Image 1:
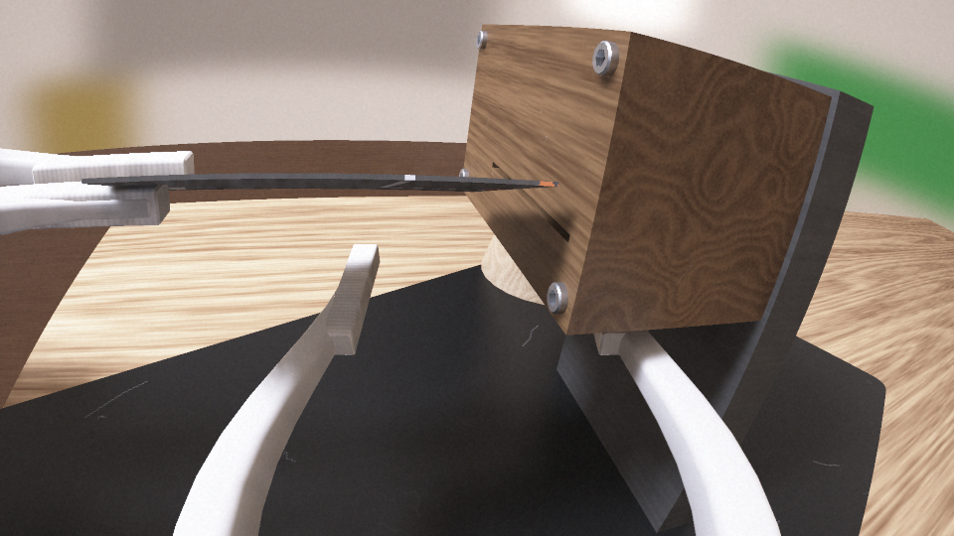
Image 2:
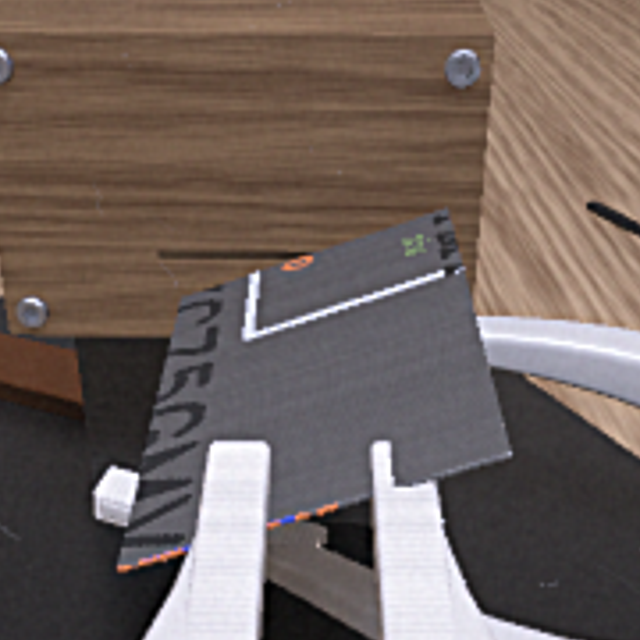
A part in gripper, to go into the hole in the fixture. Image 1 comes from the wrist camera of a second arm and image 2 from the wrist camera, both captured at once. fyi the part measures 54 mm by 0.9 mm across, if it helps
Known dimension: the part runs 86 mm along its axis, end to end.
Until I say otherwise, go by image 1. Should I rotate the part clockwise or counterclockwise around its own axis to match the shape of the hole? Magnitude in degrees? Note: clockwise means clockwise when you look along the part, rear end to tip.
Clockwise, 20°
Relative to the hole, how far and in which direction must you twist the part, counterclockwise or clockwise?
Twist it 20° clockwise.
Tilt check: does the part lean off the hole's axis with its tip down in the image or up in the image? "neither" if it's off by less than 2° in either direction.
neither
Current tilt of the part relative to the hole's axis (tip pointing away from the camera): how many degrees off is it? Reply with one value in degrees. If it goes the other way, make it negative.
1
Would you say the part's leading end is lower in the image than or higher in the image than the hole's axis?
Higher
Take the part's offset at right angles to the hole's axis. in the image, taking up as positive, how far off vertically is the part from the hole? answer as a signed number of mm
+1 mm
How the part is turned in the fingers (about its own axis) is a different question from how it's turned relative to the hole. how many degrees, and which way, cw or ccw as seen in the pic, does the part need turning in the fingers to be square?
20° cw
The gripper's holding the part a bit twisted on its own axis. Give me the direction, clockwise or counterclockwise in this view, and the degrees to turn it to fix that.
Clockwise, 20°
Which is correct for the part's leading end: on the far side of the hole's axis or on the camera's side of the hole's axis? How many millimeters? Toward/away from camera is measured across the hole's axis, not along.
Camera's side, 3 mm
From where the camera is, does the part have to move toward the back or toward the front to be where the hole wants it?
back
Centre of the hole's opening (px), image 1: [523, 194]
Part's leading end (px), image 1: [507, 187]
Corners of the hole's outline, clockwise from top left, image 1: [493, 162], [568, 233], [567, 241], [492, 167]
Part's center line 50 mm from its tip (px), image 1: [288, 182]
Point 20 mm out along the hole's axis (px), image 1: [443, 190]
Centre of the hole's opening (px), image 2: [298, 255]
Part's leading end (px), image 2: [312, 255]
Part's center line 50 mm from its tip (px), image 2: [310, 381]
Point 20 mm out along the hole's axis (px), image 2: [293, 298]
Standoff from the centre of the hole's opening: 5 mm
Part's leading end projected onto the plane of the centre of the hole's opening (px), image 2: [313, 244]
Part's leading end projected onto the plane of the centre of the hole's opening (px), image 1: [529, 189]
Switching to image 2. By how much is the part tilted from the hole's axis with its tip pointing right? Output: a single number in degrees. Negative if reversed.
-1
